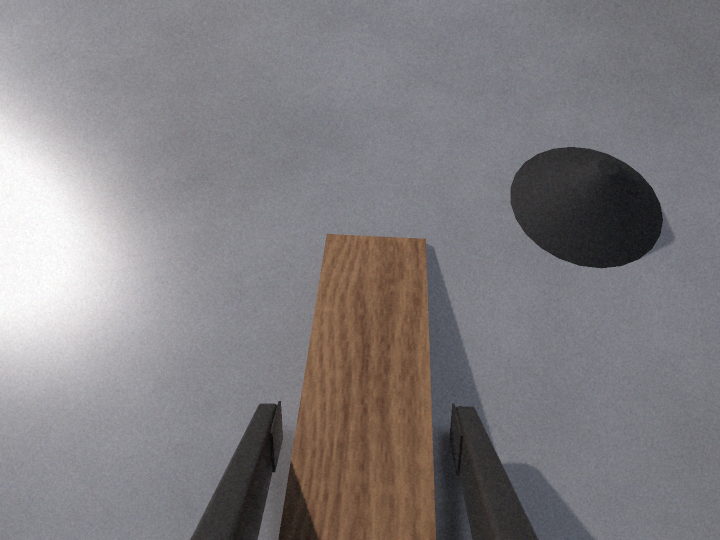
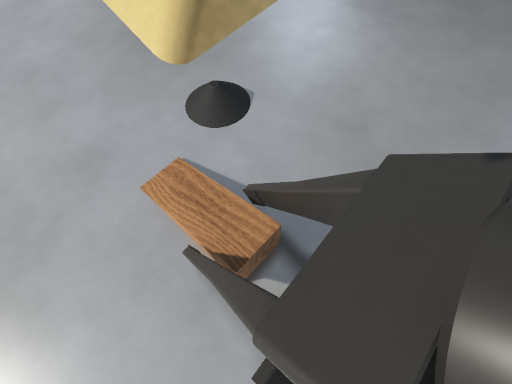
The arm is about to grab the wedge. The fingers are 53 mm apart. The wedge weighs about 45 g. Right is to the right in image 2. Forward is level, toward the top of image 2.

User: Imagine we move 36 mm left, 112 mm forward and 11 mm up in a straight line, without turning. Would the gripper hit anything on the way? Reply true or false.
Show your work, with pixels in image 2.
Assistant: Path of the gripper's tip: (222, 222) to (186, 98)
Height above the table: 13 mm to 25 mm
After 12 mm, a finger hits the wedge at (206, 247).
Answer: true
